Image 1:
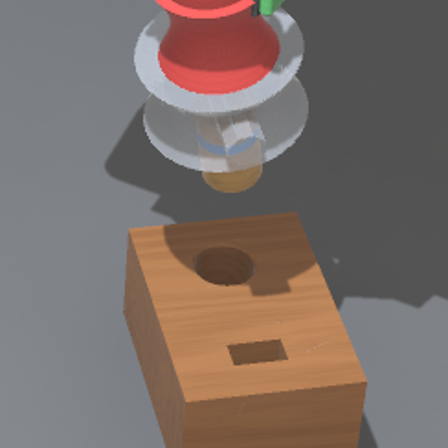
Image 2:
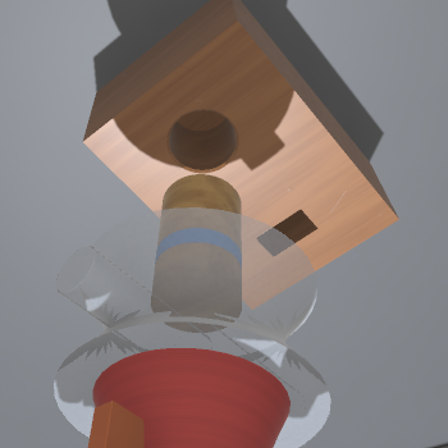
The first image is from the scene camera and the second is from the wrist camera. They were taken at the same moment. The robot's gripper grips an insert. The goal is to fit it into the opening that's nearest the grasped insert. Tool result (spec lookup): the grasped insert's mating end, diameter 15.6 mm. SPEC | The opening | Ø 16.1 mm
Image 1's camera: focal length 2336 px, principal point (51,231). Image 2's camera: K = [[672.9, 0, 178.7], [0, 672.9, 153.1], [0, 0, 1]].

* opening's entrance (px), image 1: (224,264)
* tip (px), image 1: (232,171)
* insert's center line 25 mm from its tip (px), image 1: (224,103)
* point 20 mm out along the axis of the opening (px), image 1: (230,205)
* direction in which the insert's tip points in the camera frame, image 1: [0.13, 0.65, 0.74]
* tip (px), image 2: (202,201)
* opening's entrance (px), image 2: (202,142)
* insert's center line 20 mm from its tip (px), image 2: (197,281)
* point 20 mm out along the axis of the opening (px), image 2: (205,185)
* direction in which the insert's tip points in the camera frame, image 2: [0.06, -0.65, 0.76]
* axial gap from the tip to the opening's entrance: 29.6 mm
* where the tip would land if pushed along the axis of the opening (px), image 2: (198,134)
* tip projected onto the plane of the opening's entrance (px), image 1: (224,259)
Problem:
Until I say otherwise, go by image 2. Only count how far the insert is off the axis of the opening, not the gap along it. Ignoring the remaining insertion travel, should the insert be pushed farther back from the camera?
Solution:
Yes.
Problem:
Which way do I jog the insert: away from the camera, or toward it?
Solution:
away
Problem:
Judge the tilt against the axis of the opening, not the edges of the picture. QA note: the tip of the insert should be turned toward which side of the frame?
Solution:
Left
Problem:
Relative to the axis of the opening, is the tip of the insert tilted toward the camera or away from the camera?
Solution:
toward
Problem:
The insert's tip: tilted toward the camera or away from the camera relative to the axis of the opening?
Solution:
toward
